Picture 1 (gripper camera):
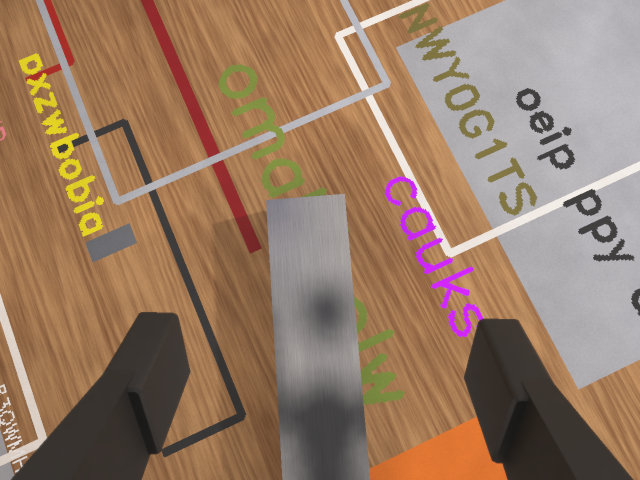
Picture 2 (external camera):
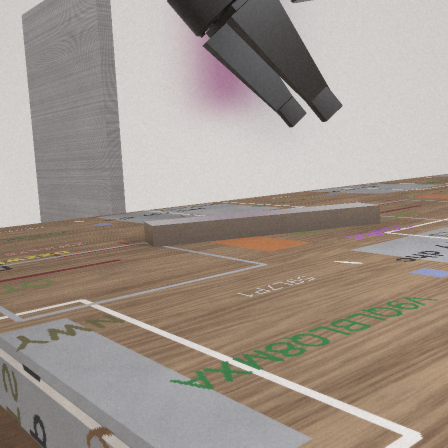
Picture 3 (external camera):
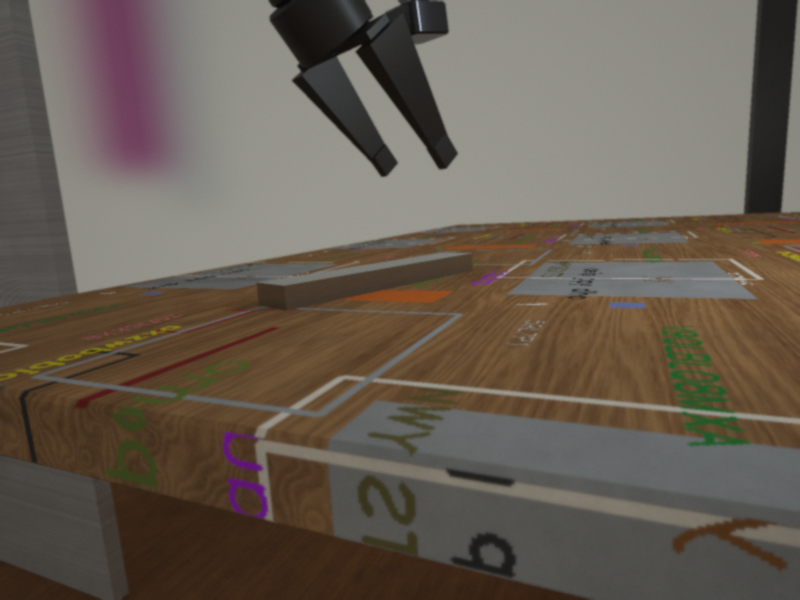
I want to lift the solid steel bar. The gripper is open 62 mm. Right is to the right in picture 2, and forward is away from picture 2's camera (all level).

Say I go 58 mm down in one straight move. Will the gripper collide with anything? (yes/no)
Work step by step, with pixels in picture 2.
Path of the gripper's tip: (314, 117) to (316, 187)
Height above the table: 92 mm to 34 mm
Nothing is in the way.
Answer: no
